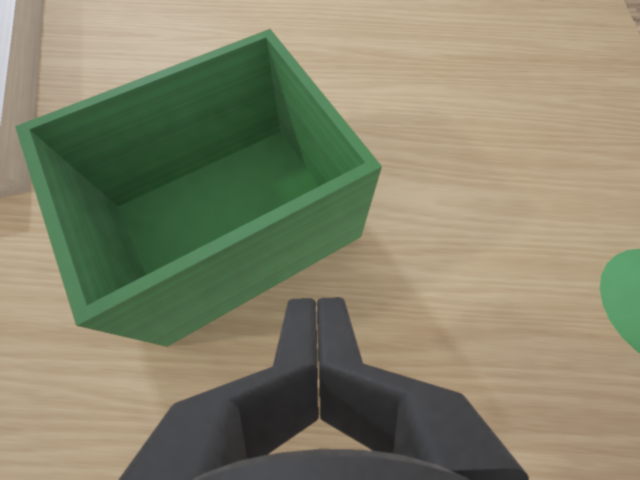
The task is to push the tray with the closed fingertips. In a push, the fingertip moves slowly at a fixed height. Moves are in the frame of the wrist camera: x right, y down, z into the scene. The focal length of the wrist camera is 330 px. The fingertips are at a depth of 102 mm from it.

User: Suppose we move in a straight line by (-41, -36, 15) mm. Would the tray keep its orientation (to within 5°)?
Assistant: No.

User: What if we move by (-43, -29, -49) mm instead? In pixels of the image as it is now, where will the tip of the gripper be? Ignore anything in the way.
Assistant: (48, 221)

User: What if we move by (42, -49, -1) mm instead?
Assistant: (452, 164)

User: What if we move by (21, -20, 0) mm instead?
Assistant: (385, 261)

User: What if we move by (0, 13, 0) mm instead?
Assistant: (316, 366)

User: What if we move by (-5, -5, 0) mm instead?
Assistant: (300, 308)

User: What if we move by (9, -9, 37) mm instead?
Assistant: (339, 280)

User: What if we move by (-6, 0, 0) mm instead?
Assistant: (296, 324)
